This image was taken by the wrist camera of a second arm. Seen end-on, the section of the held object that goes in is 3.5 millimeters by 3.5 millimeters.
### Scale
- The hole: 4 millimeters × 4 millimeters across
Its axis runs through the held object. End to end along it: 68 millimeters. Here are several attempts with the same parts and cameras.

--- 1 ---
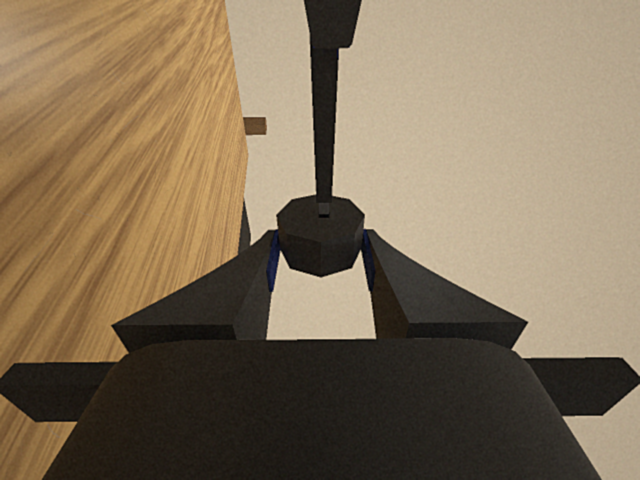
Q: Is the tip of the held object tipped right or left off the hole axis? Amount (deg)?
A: 0°
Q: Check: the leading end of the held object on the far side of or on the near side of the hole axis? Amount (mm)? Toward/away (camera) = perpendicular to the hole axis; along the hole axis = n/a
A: 0.0 mm
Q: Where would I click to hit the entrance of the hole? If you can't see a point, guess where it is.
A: (323, 214)
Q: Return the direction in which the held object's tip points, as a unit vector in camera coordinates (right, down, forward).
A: [0.00, 0.79, 0.62]

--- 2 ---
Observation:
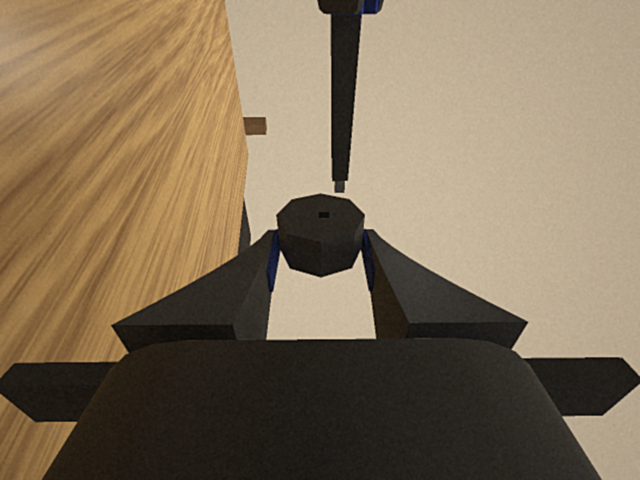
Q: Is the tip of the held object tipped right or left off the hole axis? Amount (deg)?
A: 0°
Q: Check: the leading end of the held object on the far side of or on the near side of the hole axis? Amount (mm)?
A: 3.6 mm to the far side
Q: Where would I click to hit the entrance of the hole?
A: (323, 214)
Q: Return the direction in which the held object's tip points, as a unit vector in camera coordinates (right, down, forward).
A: [0.00, 0.79, 0.62]

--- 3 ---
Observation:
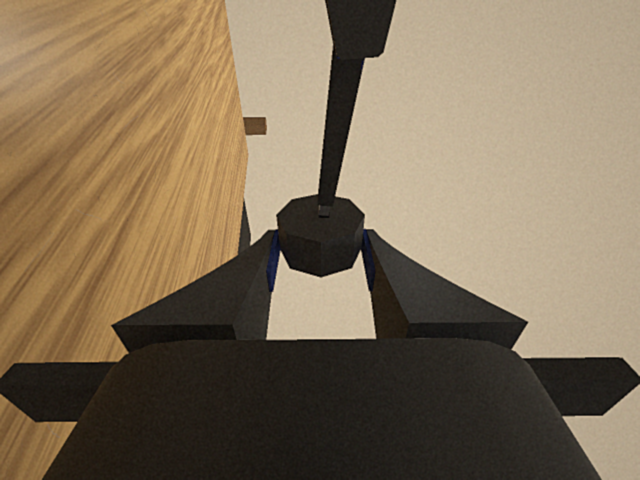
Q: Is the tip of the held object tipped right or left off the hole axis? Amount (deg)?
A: 7° left
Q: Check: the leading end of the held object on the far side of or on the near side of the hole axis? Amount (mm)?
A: 1.2 mm to the near side
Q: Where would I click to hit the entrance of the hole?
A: (323, 214)
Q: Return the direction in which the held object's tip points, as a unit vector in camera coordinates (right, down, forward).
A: [-0.12, 0.68, 0.73]
